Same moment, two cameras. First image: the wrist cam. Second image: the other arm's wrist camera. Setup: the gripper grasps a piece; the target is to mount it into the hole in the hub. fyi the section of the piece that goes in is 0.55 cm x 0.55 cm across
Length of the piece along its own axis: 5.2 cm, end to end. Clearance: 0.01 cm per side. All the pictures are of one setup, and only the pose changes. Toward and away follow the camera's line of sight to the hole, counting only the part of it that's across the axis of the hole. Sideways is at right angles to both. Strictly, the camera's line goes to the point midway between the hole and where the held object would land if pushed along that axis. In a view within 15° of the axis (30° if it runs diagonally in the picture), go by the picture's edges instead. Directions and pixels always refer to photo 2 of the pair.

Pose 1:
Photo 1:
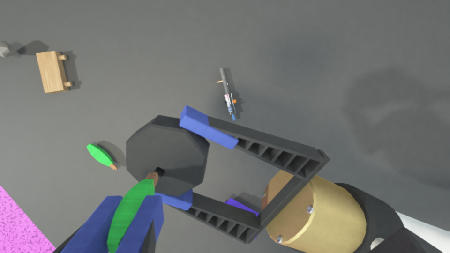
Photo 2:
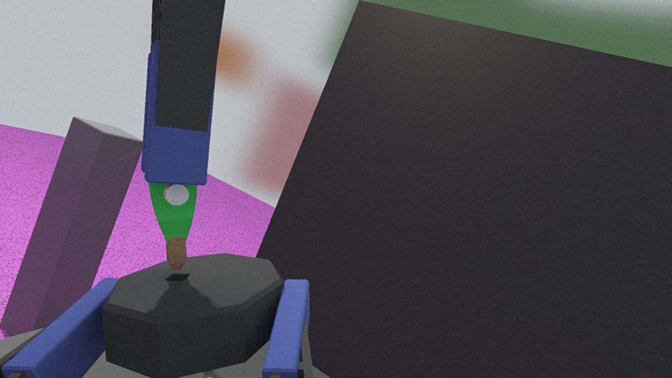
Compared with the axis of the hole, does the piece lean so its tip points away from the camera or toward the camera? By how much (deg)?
away, 0.3 degrees
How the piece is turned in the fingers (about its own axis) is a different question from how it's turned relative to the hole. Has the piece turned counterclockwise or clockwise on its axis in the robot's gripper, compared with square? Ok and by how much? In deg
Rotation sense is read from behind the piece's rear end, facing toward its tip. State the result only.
counterclockwise, 0.2 degrees

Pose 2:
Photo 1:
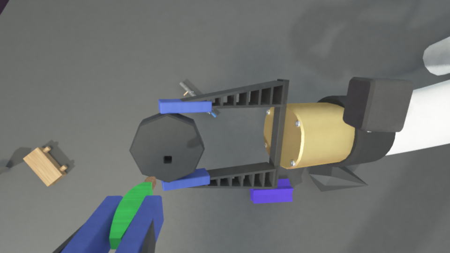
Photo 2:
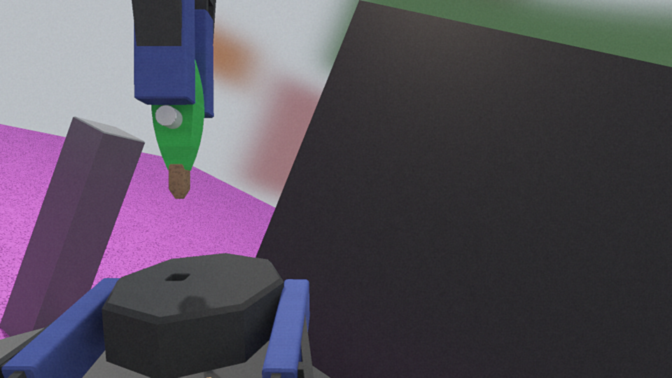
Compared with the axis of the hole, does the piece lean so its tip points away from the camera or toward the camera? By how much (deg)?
toward, 8.5 degrees
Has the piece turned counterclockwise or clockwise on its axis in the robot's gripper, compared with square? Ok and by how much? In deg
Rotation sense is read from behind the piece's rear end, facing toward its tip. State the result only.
0.0 degrees

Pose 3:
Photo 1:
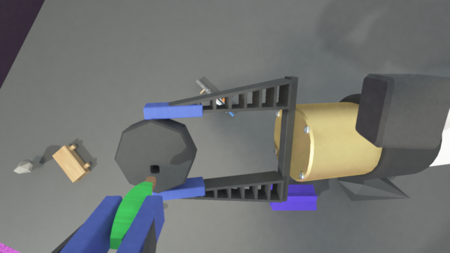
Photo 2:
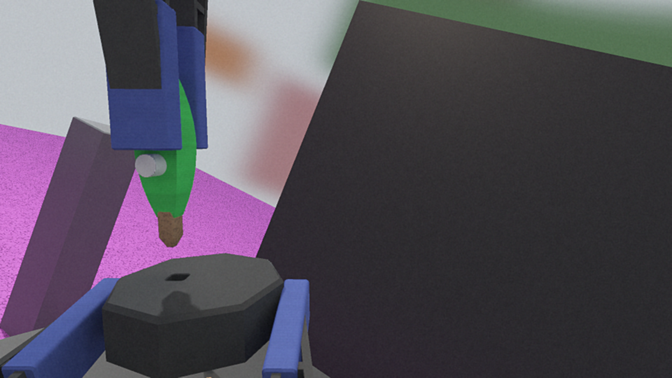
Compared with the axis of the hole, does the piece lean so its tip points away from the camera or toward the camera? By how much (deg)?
0.0 degrees
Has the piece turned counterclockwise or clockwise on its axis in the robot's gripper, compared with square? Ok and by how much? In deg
clockwise, 7.7 degrees
